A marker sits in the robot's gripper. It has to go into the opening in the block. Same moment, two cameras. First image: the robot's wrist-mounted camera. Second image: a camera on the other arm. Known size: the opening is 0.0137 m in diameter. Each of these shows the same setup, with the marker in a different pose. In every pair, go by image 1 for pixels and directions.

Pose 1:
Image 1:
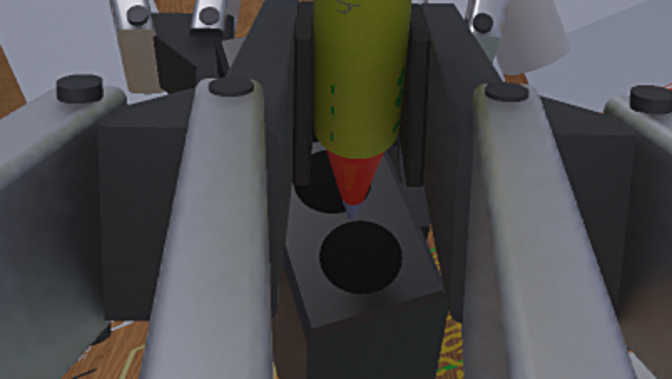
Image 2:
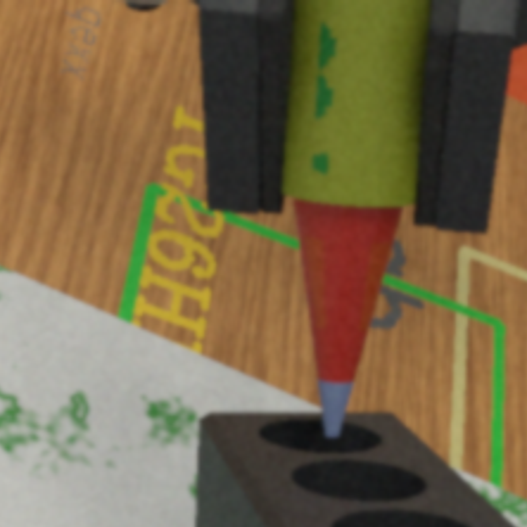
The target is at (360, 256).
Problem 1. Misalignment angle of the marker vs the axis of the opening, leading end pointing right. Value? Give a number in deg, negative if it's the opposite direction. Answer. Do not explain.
0

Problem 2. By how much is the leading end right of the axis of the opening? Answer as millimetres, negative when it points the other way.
-1.9

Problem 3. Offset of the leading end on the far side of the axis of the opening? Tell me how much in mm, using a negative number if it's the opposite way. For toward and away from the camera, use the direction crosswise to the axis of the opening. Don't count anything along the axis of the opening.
+6.3

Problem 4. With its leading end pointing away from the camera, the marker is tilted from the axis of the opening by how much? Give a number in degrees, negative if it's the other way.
0
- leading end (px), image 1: (352, 216)
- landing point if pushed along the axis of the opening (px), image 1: (351, 223)

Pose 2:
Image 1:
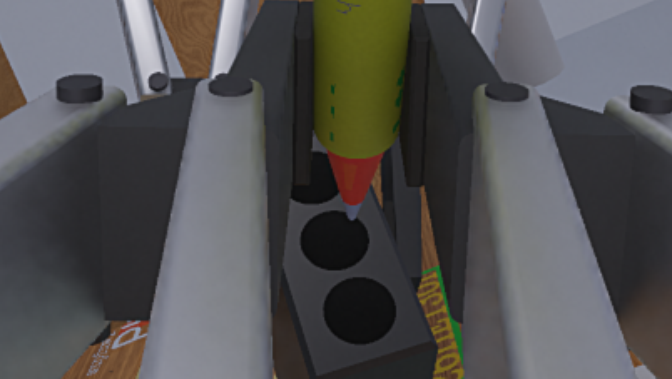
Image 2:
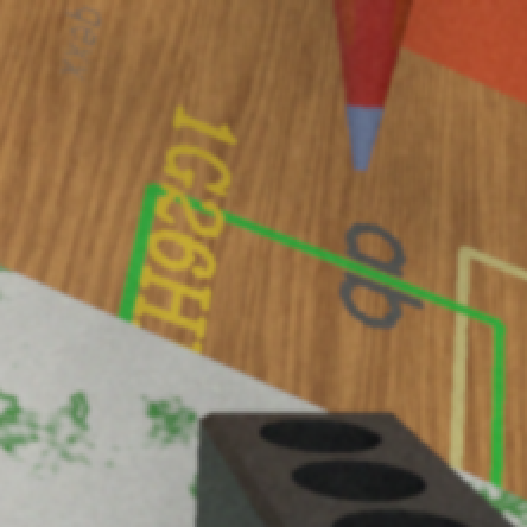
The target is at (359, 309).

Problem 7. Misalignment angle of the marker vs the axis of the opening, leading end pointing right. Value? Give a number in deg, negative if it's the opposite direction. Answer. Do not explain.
0

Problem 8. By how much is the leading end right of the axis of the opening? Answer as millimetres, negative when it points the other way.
-2.4

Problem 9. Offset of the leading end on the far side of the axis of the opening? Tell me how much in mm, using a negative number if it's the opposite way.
+1.0

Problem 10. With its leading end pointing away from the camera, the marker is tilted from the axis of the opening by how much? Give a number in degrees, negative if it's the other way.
0
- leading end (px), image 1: (351, 216)
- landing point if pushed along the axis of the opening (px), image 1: (347, 304)

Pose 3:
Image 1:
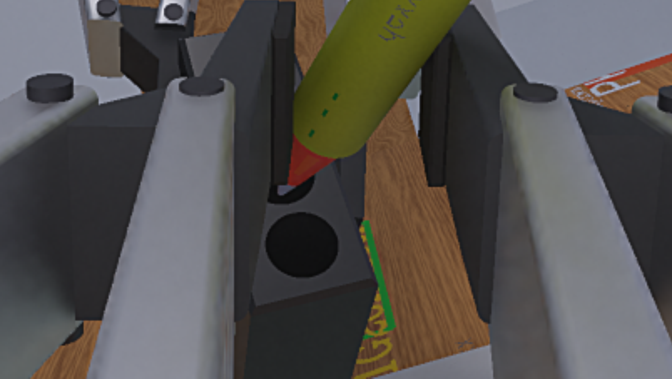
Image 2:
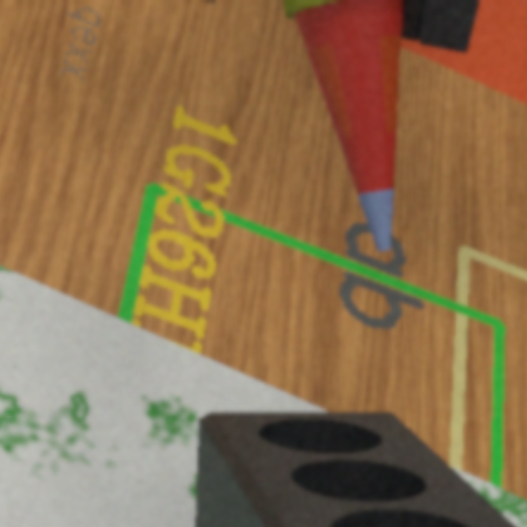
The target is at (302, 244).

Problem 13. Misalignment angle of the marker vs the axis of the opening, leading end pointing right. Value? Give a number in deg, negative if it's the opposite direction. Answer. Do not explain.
-14

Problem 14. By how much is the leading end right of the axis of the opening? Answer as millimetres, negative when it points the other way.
-5.1

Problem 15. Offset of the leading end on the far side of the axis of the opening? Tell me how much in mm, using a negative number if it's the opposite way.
-2.7

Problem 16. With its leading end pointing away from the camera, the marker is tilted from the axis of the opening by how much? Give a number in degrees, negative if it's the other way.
+4
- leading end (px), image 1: (281, 191)
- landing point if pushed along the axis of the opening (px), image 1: (272, 253)

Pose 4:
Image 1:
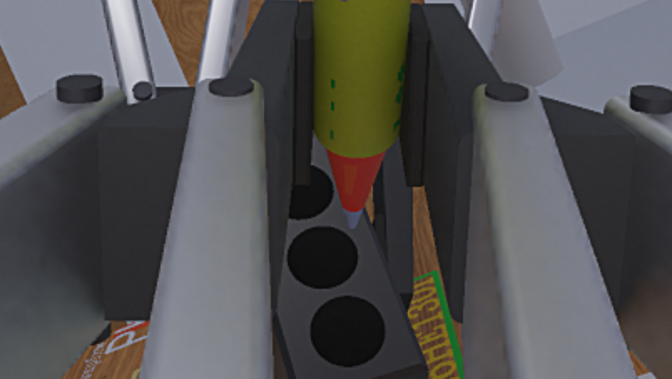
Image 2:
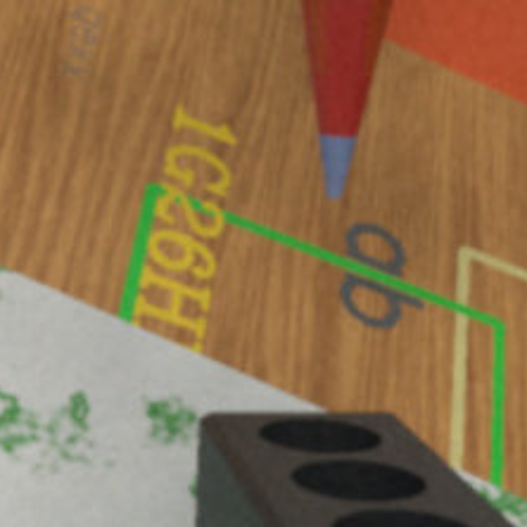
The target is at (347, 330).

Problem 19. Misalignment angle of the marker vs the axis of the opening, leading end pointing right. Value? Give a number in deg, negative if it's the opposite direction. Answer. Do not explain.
0

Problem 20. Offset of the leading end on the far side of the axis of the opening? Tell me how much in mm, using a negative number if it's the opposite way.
+4.8

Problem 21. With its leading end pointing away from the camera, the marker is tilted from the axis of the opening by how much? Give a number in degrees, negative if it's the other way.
-4
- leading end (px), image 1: (352, 225)
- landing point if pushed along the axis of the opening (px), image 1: (348, 305)

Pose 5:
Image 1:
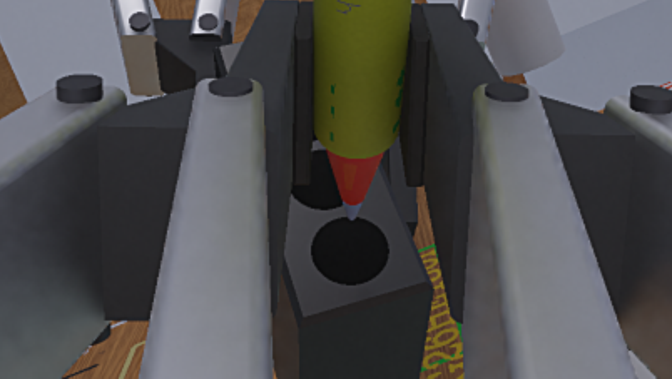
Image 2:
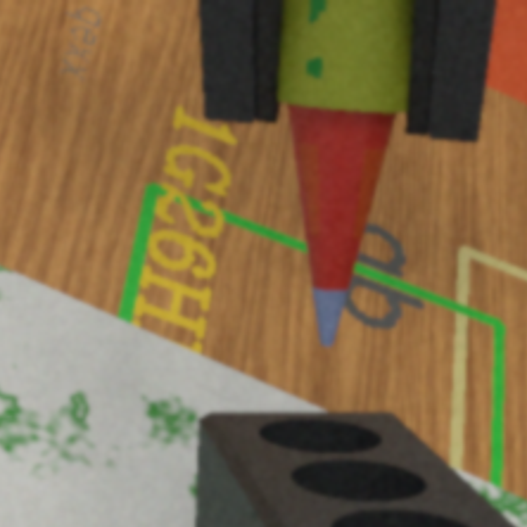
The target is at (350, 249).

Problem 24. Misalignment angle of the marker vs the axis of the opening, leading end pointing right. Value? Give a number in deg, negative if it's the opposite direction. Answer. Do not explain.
0

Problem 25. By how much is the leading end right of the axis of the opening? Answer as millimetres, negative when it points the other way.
0.0

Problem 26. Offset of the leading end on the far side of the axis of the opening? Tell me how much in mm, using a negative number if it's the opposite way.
0.0

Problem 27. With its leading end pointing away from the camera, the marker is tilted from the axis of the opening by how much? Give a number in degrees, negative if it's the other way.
0
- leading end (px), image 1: (351, 216)
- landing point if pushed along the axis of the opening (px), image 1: (350, 249)

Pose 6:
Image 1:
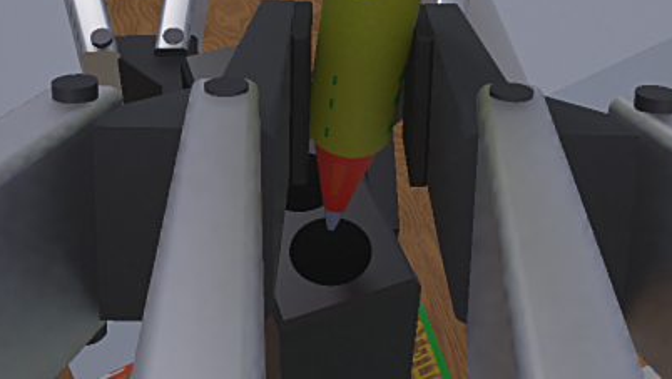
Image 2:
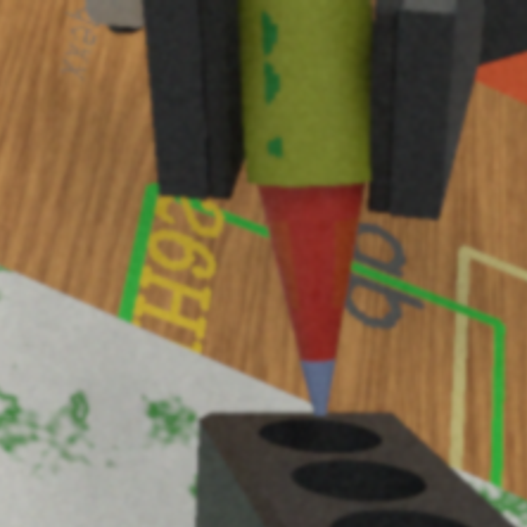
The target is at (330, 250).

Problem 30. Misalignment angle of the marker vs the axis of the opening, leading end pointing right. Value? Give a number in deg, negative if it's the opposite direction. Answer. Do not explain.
-6

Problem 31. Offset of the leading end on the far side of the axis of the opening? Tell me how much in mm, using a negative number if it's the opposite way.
+2.4

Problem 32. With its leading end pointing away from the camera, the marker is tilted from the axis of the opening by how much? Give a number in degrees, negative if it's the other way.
0
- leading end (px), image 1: (331, 227)
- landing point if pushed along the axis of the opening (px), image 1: (330, 238)
